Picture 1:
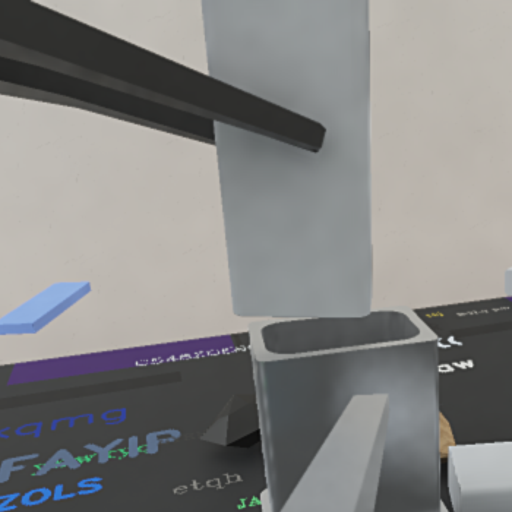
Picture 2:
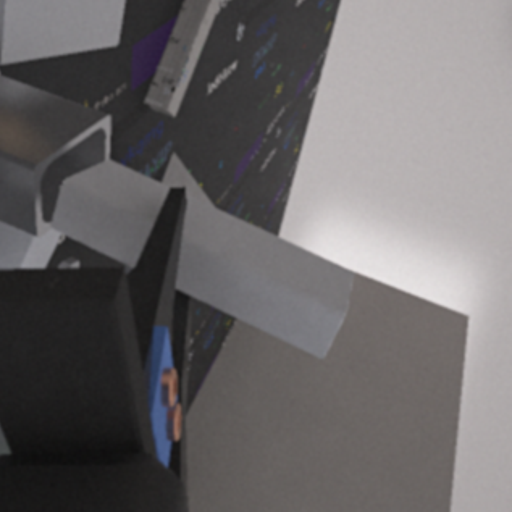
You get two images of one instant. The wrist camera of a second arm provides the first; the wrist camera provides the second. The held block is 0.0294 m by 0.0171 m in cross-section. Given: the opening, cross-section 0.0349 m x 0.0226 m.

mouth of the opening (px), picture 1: (340, 330)
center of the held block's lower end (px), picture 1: (305, 303)
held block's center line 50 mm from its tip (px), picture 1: (292, 64)
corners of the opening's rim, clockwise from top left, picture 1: (258, 324), (400, 308), (426, 337), (268, 357)
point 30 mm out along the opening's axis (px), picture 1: (331, 200)
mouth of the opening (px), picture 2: (75, 174)
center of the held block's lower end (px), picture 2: (82, 192)
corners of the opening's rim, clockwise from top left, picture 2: (39, 170), (106, 122), (104, 177), (42, 229)
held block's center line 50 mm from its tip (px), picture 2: (227, 260)
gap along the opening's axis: 7.4 mm
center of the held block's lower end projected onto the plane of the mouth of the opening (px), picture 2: (61, 183)
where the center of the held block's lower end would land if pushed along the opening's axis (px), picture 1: (308, 333)

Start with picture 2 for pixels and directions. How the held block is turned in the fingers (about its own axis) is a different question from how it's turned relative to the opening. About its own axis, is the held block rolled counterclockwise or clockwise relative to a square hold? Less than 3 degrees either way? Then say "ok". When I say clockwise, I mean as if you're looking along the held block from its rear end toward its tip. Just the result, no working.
clockwise

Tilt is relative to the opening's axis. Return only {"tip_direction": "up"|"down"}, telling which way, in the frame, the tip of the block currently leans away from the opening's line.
{"tip_direction": "up"}

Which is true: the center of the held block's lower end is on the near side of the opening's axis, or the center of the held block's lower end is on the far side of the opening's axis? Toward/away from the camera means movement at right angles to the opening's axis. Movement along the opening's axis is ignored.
near side

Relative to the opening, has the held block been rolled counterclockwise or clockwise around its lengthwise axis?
clockwise

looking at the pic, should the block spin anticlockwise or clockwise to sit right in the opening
anticlockwise

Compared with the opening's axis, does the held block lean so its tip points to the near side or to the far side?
near side

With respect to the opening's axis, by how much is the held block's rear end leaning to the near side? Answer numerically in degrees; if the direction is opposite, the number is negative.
-4
